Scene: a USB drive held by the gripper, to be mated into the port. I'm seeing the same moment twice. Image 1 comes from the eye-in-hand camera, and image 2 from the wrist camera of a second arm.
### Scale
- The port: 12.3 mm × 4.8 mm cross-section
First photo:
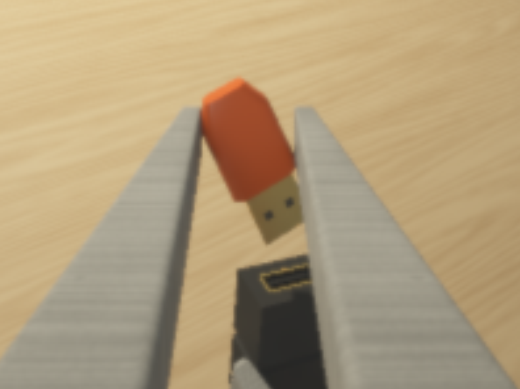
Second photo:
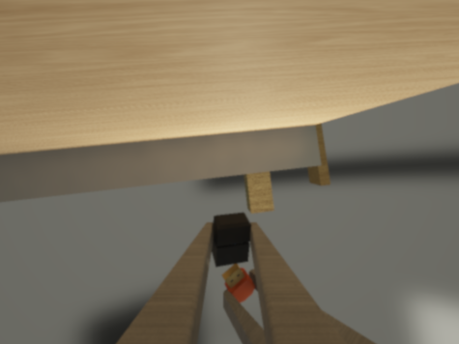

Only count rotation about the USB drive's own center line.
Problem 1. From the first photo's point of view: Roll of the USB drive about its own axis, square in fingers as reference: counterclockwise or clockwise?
counterclockwise
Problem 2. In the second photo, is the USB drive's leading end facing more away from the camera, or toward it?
toward
